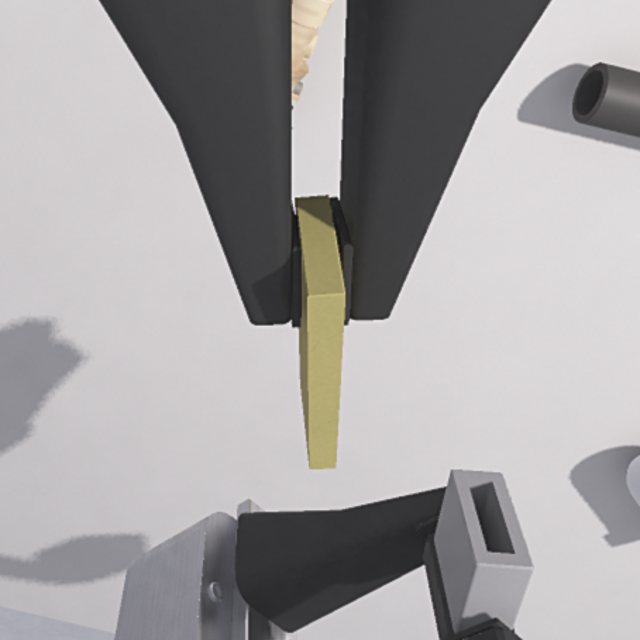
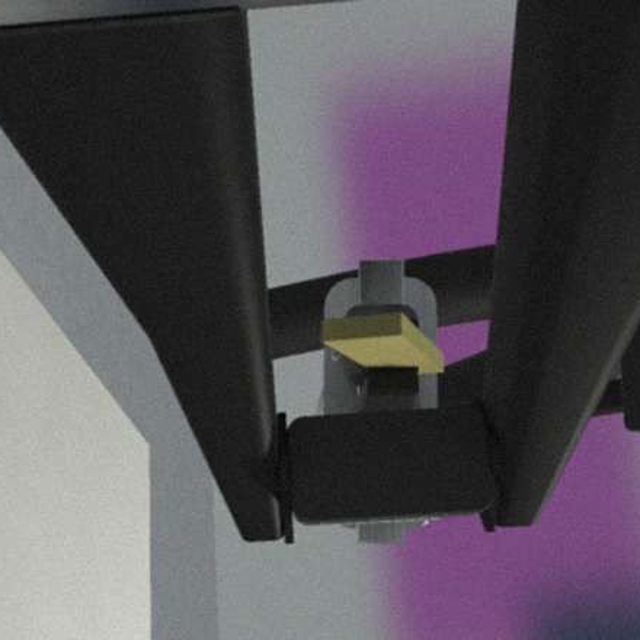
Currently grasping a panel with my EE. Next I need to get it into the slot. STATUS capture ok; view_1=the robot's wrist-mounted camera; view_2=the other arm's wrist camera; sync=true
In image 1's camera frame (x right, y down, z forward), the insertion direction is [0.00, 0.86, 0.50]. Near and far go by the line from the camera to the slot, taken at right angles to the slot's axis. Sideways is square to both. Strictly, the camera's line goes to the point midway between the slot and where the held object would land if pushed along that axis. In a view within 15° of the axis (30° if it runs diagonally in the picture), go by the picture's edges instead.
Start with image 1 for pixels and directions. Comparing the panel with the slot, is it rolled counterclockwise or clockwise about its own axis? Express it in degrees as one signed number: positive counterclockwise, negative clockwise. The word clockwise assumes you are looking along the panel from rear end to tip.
4
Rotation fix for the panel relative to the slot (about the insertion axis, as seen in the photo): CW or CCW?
CW
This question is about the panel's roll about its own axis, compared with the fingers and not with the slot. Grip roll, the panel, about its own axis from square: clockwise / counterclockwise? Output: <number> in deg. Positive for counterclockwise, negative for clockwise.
-1
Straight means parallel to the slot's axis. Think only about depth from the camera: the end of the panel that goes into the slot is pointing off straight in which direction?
Away from the camera
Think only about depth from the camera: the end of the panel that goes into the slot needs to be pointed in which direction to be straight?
Toward the camera
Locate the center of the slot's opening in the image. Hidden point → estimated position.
(490, 514)
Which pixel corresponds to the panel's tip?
(317, 425)
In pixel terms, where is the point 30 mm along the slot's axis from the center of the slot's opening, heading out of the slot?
(520, 410)
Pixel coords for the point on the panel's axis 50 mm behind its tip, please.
(318, 271)
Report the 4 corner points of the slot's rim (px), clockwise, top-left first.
(467, 479), (492, 481), (515, 554), (487, 551)
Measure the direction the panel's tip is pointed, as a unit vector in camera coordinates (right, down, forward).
[0.12, 0.65, 0.75]
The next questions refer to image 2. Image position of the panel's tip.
(361, 327)
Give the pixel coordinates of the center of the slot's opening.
(369, 489)
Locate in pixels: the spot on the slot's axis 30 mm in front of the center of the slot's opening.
(357, 506)
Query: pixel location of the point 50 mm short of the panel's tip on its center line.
(407, 361)
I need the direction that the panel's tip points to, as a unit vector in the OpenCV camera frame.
[-0.37, -0.06, -0.93]
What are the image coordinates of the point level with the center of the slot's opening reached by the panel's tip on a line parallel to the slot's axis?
(371, 281)
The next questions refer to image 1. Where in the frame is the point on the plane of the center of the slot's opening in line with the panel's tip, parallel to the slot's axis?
(307, 515)
